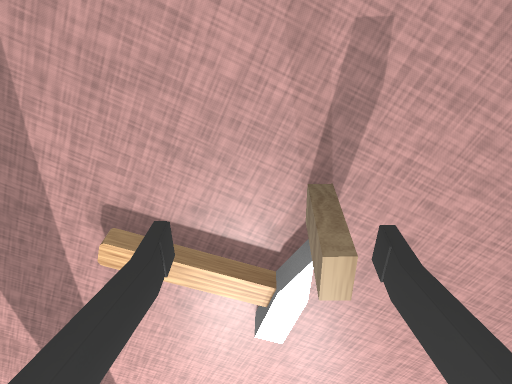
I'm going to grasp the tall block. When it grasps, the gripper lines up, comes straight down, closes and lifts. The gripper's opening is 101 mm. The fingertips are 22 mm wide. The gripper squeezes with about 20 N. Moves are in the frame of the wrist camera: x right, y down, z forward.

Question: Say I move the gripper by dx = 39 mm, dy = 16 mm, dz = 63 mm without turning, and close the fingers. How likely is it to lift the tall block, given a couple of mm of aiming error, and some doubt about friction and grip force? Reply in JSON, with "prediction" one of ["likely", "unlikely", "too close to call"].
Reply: {"prediction": "likely"}
